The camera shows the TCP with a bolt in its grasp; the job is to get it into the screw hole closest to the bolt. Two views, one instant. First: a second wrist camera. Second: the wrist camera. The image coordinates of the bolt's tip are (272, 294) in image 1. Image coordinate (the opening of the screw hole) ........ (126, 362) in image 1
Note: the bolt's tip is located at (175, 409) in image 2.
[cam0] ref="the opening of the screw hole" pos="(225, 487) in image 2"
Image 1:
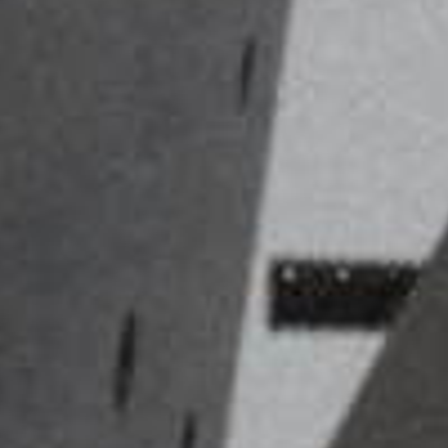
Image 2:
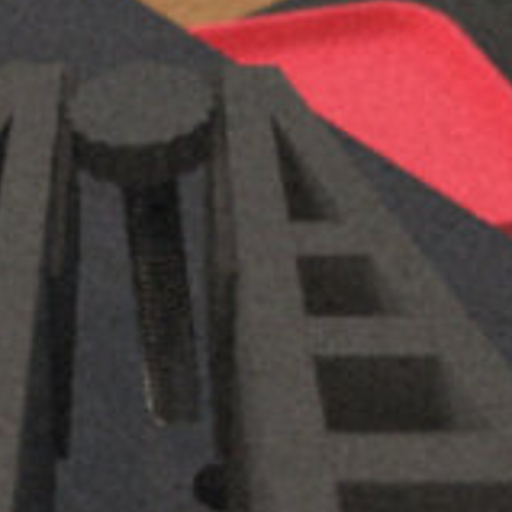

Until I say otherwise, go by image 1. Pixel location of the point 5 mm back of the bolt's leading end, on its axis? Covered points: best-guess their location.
(377, 296)
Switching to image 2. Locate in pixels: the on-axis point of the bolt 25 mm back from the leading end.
(143, 131)
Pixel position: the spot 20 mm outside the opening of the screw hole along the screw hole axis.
(234, 283)
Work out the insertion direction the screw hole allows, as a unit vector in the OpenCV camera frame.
[0.00, 0.84, 0.55]
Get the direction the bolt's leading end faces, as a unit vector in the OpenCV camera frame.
[0.09, 0.84, 0.54]
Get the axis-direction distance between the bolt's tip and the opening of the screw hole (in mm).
7 mm
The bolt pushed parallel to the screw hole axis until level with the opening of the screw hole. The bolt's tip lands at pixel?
(174, 472)
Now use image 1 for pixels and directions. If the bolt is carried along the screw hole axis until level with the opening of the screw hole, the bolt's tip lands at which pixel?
(131, 280)
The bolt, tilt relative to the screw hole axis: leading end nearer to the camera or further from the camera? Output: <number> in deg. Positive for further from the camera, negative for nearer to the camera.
3
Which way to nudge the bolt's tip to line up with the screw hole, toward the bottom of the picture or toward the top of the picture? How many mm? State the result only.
down, 4 mm
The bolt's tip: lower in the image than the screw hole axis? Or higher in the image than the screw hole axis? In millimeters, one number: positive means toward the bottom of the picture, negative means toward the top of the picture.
-4
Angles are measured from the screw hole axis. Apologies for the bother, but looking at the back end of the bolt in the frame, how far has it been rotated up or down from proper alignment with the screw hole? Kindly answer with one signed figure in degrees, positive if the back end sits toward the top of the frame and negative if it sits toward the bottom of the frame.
+4°
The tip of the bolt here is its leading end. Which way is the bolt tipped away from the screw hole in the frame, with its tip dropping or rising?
dropping
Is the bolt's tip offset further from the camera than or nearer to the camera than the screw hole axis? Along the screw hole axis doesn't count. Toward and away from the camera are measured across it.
nearer
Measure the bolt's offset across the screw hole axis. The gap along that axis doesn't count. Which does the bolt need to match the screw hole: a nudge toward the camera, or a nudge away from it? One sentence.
It needs a nudge away from the camera.
